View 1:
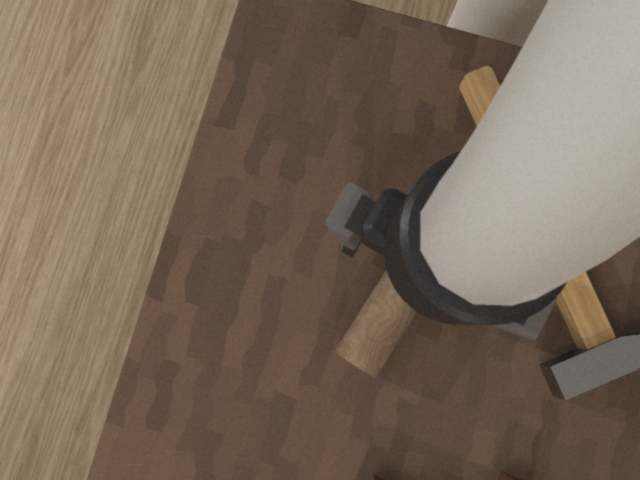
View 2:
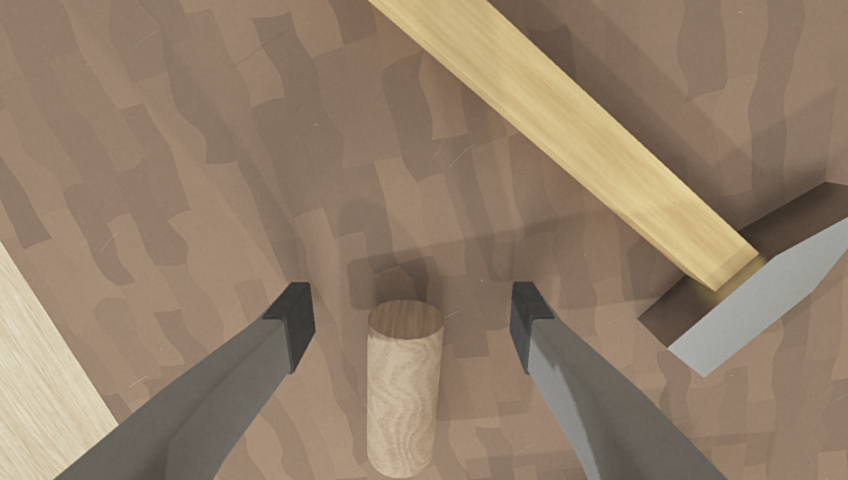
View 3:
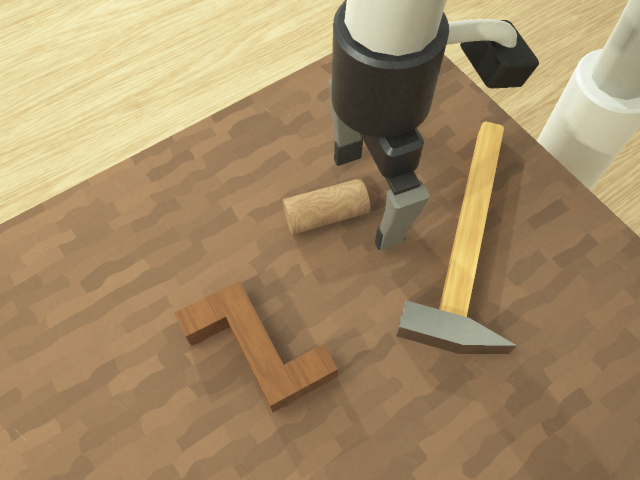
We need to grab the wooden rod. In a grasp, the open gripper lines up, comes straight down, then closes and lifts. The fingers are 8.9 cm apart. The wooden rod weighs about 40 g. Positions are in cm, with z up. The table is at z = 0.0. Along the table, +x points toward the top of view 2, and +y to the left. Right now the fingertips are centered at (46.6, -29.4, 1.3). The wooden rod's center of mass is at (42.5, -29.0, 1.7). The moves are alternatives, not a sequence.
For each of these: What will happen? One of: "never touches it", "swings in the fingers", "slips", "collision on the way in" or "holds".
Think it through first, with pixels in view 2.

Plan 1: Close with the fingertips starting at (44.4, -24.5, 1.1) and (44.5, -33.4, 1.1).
Open fingertips: (308, 344) and (495, 345)
Their height above the table: 1.1 cm
Way in: clear.
The fingers overlap it by 2.3 cm from their tips.
Width at the pads: 3.3 cm
Once gripped, the pads press on it head-on.
Weight: about 40 g
Center of mass: (403, 387), 2.0 cm horizontally from the middle of where it's gripped
The pads can hold that.
Answer: holds

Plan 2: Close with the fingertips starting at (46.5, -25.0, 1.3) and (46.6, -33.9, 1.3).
Open fingertips: (313, 307) and (510, 307)
Their height above the table: 1.3 cm
Way in: clear.
The fingers overlap it by 2.0 cm from their tips.
Width at the pads: 3.3 cm
Once gripped, the pads press on it head-on.
Weight: about 40 g
Center of mass: (403, 387), 3.5 cm horizontally from the middle of where it's gripped
The pads can hold that.
Answer: holds

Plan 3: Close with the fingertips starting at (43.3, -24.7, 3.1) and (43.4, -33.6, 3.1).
Open fingertips: (301, 392) and (506, 393)
Their height above the table: 3.1 cm
Way in: clear.
The fingers overlap it by 0.3 cm from their tips.
They meet a corner or a slope.
That's too steep for friction to hold.
Answer: slips

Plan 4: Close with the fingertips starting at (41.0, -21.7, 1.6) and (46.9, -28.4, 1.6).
Open fingertips: (256, 409) and (387, 304)
Their height above the table: 1.6 cm
Way in: a finger hits the wooden rod at (403, 338).
Answer: collision on the way in

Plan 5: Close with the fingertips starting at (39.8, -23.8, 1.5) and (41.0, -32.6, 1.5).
Open fingertips: (302, 427) and (477, 409)
Their height above the table: 1.5 cm
Way in: clear.
The fingers overlap it by 1.9 cm from their tips.
Width at the pads: 3.9 cm
Once gripped, the pads press on it head-on.
Weight: about 40 g
Center of mass: (403, 387), 2.0 cm horizontally from the middle of where it's gripped
The pads can hold that.
Answer: holds

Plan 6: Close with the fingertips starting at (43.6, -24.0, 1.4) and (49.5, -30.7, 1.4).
Open fingertips: (298, 363) and (440, 248)
Their height above the table: 1.4 cm
Way in: clear.
The fingers overlap it by 1.9 cm from their tips.
They meet a corner or a slope.
That's too steep for friction to hold.
Answer: slips
